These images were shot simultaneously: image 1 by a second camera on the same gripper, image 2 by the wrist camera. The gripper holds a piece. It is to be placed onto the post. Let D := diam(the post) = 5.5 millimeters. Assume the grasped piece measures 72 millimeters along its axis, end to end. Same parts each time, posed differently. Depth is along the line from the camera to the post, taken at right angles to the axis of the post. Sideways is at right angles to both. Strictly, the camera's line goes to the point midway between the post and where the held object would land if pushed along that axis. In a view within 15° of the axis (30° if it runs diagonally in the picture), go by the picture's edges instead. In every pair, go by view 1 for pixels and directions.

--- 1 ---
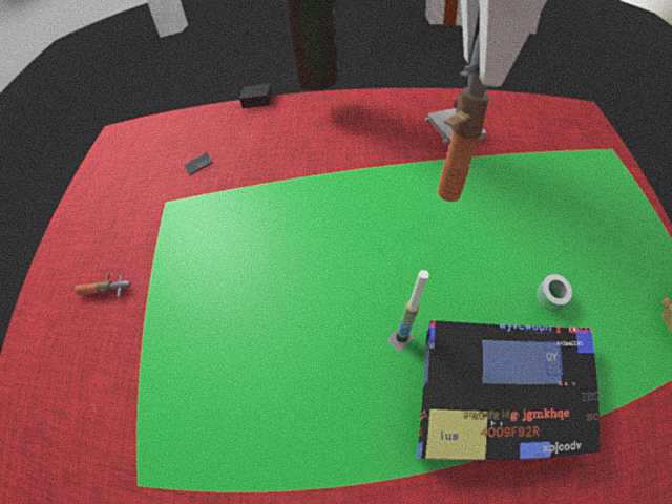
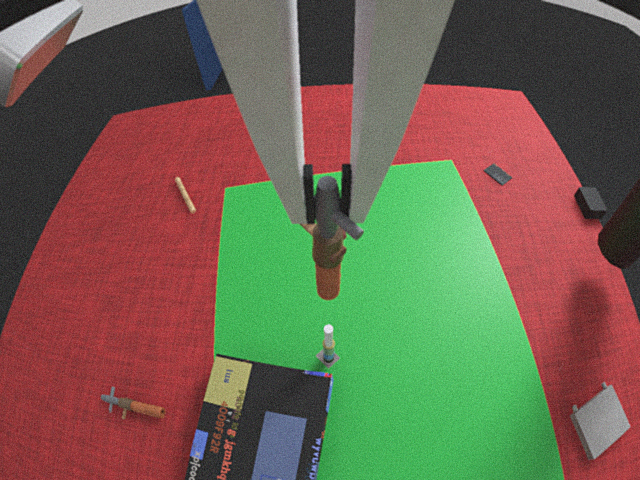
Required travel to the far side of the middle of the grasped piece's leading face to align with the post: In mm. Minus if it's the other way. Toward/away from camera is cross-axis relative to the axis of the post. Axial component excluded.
0.0

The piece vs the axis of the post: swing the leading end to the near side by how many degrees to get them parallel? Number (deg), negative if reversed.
0
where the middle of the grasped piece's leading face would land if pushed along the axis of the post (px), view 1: (423, 274)
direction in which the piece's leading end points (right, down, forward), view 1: [0.00, 0.60, 0.80]

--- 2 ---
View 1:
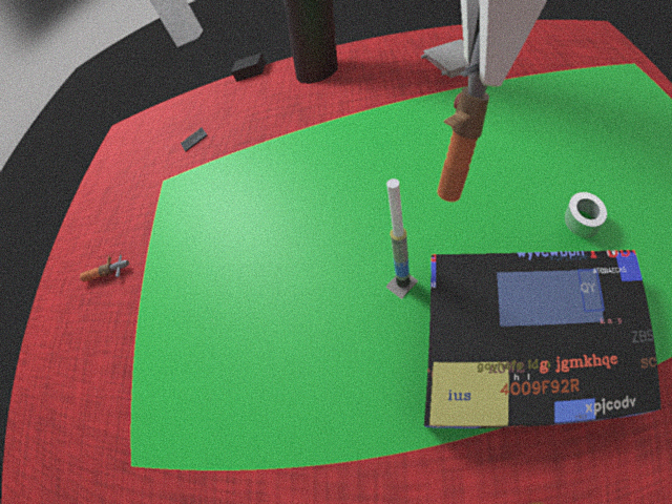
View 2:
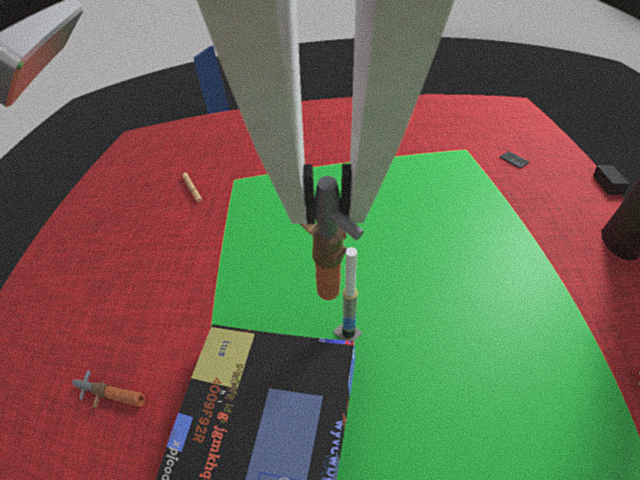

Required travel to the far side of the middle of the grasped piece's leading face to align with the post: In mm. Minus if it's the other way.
8.1

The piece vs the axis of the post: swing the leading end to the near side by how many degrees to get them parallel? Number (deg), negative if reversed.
-3
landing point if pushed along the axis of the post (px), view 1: (448, 195)
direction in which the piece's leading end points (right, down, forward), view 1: [0.00, 0.60, 0.80]
